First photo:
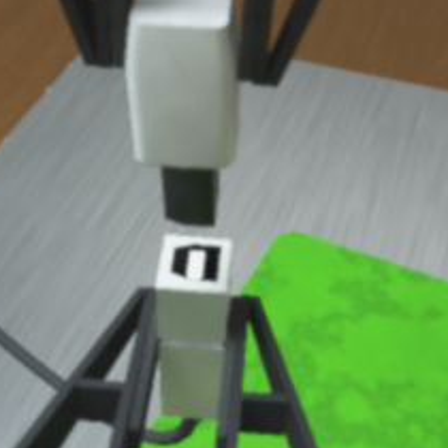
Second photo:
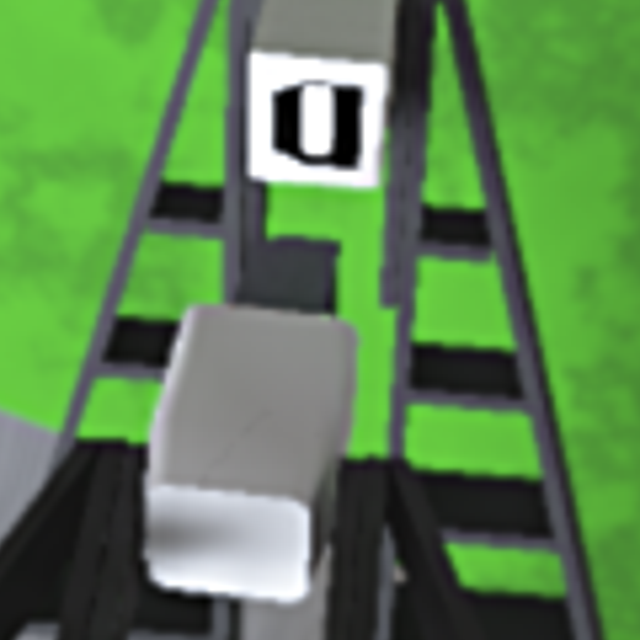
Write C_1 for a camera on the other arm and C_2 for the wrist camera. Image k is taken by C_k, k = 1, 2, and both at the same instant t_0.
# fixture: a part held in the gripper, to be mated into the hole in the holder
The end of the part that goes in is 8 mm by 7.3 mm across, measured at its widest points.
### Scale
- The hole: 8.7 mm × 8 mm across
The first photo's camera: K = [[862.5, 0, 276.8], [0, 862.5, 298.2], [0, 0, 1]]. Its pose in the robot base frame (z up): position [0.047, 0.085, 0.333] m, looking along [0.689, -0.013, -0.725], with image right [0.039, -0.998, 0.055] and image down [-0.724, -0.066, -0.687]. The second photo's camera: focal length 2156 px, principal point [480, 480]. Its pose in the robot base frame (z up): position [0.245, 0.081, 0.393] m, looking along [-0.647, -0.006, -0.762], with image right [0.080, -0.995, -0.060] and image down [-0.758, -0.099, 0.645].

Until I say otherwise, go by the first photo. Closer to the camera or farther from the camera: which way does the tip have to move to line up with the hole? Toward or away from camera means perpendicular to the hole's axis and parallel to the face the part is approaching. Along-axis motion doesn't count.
Farther

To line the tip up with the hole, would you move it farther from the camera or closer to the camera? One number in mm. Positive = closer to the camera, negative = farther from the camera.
-4.5

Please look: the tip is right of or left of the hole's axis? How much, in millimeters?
Left, 0.6 mm

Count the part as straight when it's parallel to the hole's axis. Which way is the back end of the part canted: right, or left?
It's canted left.

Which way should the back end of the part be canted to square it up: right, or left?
It should be canted right.
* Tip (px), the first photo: [192, 208]
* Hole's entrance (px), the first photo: [195, 261]
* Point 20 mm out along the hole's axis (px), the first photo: [196, 164]
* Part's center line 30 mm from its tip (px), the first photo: [183, 22]
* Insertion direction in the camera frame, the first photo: [-0.07, 0.68, 0.73]
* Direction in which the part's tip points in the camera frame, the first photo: [-0.04, 0.67, 0.74]
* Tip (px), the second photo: [294, 273]
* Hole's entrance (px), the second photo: [316, 124]
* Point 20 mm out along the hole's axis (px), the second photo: [291, 259]
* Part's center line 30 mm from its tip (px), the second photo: [233, 521]
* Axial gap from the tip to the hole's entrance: 15.4 mm
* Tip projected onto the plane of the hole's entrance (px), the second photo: [313, 169]
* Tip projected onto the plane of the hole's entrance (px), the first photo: [192, 281]
